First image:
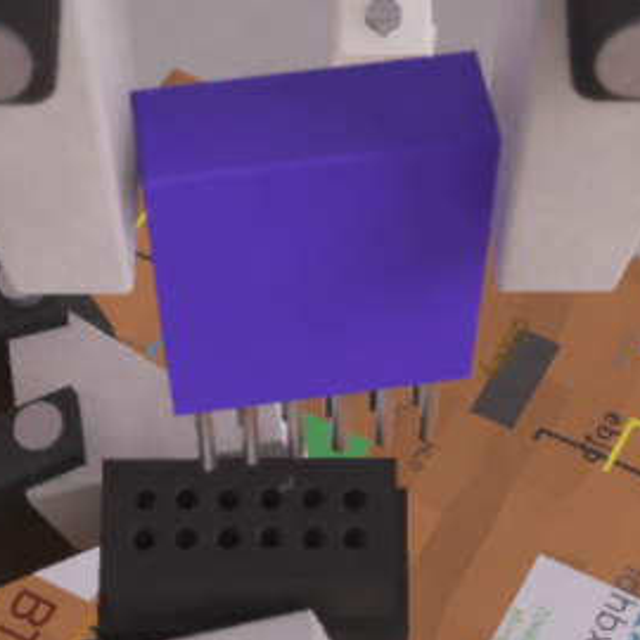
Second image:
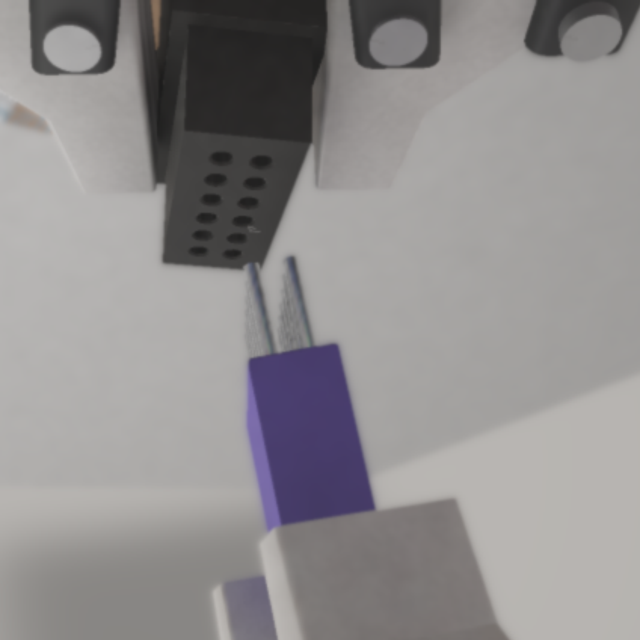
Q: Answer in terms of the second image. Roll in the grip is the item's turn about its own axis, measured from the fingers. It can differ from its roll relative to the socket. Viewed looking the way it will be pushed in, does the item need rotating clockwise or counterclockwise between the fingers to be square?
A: clockwise

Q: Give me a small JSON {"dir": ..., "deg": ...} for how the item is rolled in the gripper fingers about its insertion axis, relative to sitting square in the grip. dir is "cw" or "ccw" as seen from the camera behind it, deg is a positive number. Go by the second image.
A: {"dir": "ccw", "deg": 9}

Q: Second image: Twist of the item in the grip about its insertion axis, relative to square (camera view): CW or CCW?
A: CCW

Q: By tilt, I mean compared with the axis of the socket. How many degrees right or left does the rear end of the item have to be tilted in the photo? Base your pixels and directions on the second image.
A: 12° left.

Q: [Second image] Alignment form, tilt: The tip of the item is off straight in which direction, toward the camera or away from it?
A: The tip is off straight by 2° toward the camera.

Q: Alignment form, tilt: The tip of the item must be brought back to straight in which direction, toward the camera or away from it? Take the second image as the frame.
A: The tip must be brought back 2° away from the camera.

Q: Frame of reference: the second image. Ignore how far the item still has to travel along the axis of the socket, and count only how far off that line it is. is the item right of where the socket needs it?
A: yes

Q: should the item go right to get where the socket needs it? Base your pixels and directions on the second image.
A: no

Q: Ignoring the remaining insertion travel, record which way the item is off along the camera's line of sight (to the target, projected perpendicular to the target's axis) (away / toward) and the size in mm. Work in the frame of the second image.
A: Away, 6 mm

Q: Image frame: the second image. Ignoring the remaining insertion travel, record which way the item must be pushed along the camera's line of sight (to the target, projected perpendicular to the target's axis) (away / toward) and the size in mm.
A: Toward, 6 mm

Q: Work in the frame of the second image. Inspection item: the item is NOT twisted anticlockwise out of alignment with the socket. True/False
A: False
